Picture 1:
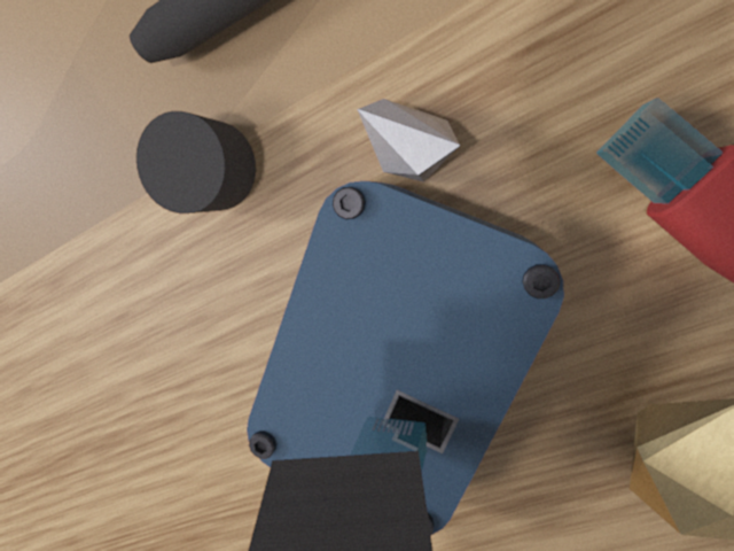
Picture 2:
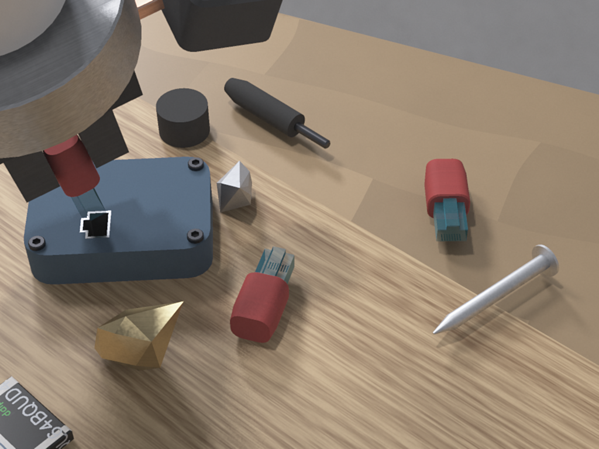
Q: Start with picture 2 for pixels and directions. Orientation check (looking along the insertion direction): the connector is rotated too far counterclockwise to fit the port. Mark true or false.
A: True
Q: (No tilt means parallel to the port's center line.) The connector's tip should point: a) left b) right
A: a
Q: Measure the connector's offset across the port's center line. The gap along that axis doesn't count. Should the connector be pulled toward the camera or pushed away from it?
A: pulled
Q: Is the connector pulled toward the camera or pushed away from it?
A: pushed
